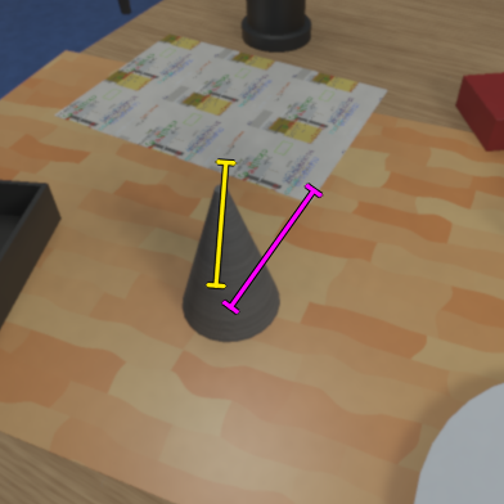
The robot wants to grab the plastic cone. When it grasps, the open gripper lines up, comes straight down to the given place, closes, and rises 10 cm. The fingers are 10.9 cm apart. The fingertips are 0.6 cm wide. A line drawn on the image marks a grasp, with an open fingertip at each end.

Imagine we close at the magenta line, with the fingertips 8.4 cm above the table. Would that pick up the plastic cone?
No.
